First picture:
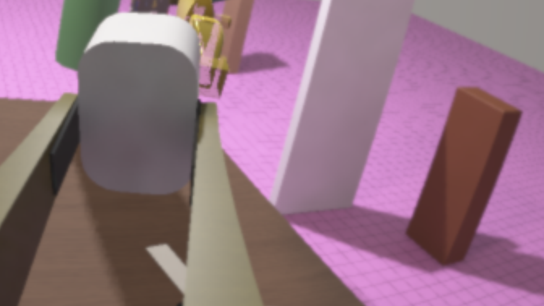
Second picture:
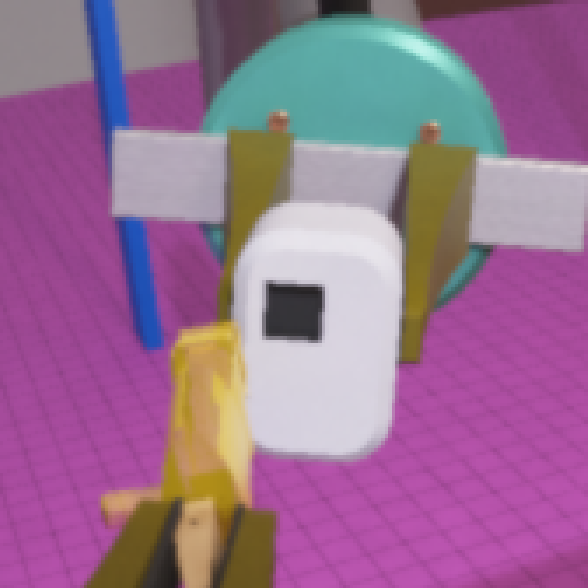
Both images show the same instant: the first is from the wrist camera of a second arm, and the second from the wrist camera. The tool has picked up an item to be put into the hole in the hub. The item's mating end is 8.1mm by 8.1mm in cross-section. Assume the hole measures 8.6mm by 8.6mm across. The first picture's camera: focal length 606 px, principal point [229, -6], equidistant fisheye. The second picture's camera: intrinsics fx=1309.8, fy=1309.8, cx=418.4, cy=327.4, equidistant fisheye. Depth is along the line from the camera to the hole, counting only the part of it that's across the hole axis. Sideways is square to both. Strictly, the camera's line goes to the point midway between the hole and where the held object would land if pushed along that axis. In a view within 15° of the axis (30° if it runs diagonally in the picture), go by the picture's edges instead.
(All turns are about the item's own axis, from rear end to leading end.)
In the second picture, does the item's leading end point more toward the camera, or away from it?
Away
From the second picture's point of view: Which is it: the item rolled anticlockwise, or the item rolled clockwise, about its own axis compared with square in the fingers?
Anticlockwise
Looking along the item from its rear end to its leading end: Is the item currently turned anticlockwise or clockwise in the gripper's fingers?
Anticlockwise
